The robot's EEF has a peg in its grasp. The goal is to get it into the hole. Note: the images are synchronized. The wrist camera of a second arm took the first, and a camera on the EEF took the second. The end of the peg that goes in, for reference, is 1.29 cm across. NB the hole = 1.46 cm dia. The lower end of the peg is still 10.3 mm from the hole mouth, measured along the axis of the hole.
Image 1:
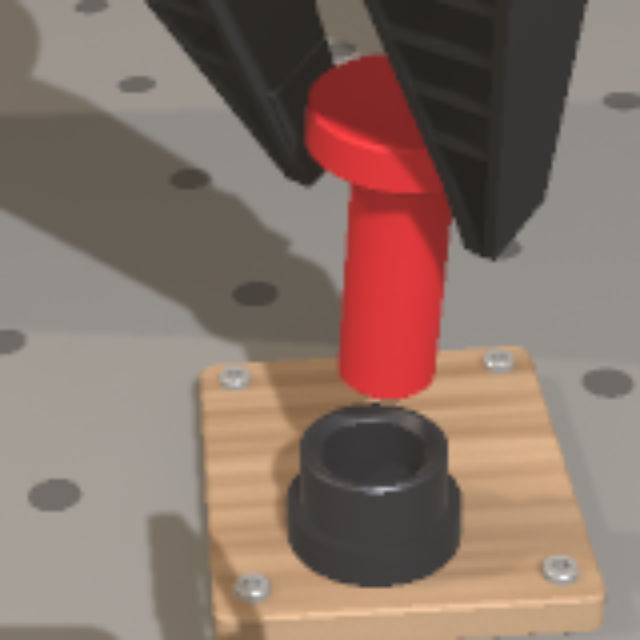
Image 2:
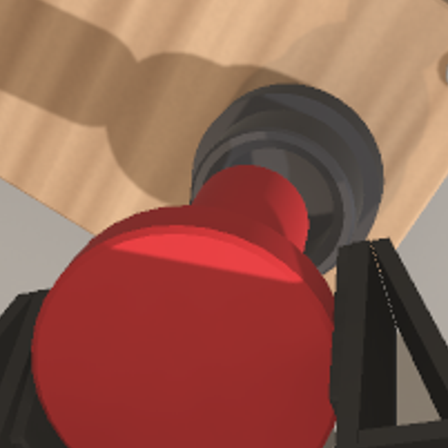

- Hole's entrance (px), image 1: (373, 444)
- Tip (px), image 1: (385, 374)
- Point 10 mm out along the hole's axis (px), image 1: (373, 383)
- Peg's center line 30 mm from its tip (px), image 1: (402, 180)
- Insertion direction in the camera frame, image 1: [0.08, 0.83, 0.56]
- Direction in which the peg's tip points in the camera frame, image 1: [0.02, 0.79, 0.61]
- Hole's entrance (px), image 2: (271, 211)
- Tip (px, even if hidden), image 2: (251, 219)
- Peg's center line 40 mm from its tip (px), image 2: (190, 370)
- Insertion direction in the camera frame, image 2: [0.08, -0.45, 0.89]
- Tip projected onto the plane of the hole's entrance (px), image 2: (268, 192)
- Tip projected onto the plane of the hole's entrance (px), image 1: (385, 437)

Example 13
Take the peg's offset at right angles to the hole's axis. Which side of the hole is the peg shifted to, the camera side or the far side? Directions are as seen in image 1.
The far side, 1.7 mm.

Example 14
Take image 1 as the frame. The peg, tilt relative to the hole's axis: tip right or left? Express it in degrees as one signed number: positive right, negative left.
-3.9

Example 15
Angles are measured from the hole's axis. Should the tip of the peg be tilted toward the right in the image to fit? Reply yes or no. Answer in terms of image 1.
yes

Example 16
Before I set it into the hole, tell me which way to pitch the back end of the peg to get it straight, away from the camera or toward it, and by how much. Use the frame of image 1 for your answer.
Away from the camera by 3.1°

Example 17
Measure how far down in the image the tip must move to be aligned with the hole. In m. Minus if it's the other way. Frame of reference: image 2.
0.0023

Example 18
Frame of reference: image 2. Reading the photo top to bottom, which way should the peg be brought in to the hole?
Toward the bottom
